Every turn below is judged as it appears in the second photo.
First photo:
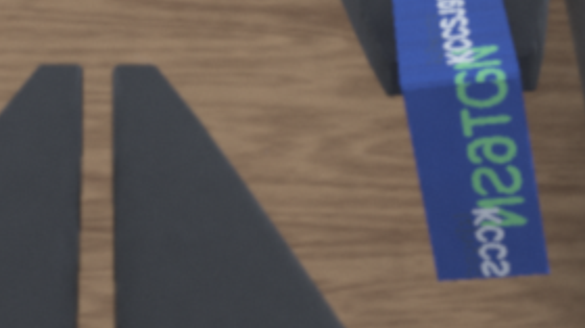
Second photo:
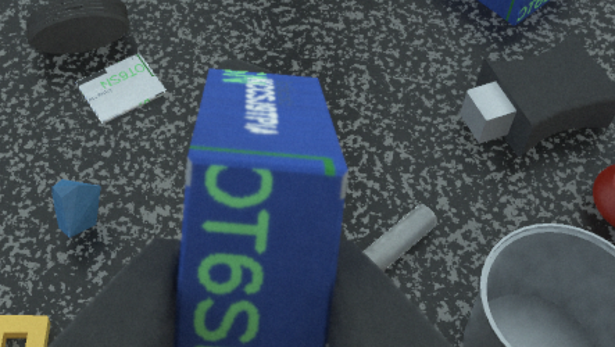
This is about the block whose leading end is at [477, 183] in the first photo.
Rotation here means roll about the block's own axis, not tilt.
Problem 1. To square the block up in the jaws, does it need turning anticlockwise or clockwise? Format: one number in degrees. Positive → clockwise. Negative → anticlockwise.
-5

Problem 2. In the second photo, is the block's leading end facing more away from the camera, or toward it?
Away
